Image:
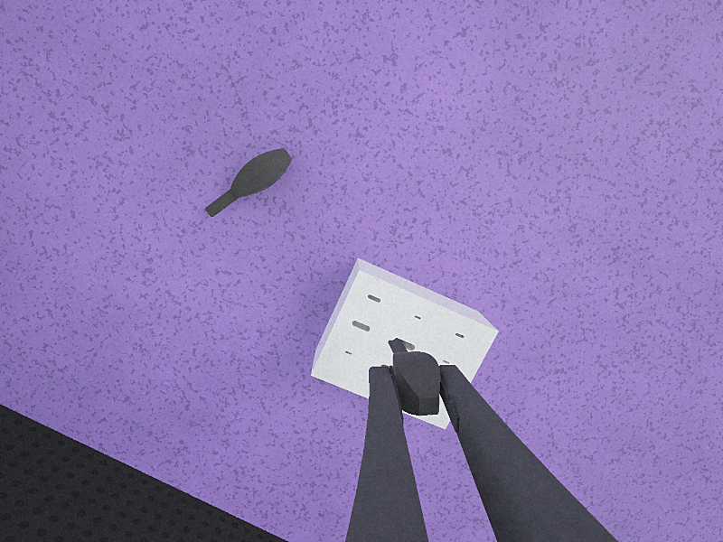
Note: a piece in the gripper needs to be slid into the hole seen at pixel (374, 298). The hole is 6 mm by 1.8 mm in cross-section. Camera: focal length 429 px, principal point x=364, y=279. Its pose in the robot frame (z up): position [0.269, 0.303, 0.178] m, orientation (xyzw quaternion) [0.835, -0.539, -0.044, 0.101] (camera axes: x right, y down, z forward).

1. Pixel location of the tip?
x=394, y=340
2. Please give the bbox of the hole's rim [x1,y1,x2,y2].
[367, 294, 380, 302]
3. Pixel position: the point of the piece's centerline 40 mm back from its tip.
x=423, y=395
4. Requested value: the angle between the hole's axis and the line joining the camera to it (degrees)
15°
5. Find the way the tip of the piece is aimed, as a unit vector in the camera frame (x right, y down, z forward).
[-0.13, -0.25, 0.96]
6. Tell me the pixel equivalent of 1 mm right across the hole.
2.3
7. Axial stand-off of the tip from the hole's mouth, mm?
27 mm
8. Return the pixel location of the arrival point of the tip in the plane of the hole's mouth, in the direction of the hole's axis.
x=387, y=318
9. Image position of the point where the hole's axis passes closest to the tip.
x=378, y=318
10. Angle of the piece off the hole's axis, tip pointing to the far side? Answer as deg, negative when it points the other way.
-3
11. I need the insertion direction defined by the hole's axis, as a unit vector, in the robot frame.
[0.00, 0.00, -1.00]
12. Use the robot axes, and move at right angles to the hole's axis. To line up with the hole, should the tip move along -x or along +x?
+x
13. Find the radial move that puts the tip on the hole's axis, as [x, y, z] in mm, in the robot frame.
[5.5, 9.1, 0.0]
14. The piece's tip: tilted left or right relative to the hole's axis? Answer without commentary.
Left
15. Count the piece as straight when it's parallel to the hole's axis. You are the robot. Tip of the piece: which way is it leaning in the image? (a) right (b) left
b
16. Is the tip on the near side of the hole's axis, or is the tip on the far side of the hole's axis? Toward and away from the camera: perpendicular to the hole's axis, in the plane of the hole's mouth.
Far side
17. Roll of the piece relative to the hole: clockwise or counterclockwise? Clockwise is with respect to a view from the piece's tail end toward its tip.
Counterclockwise
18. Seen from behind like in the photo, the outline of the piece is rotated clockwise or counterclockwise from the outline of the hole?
counterclockwise
